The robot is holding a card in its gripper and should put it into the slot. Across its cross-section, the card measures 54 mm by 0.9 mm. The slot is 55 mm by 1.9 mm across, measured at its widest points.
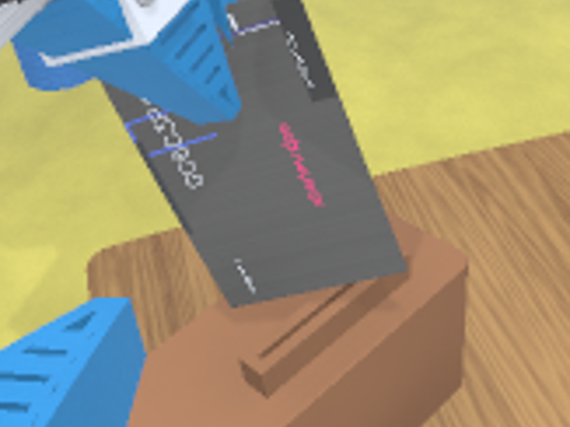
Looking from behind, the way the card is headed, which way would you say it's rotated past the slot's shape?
Clockwise.

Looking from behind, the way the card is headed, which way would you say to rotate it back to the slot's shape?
Counterclockwise.

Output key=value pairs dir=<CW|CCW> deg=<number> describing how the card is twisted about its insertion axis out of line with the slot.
dir=CW deg=51

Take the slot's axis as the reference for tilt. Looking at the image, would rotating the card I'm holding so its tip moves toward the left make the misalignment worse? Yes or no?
No

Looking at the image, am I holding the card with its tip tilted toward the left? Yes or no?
No

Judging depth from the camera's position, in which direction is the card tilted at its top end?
Away from the camera's position

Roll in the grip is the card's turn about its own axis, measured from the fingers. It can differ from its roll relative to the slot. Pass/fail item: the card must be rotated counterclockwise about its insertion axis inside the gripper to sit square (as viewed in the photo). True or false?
False

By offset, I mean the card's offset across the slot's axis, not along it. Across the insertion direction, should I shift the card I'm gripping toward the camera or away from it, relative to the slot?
I should shift it away from the camera.

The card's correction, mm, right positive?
2.9 mm

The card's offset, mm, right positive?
-2.9 mm

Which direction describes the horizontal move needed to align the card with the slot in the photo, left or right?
Right
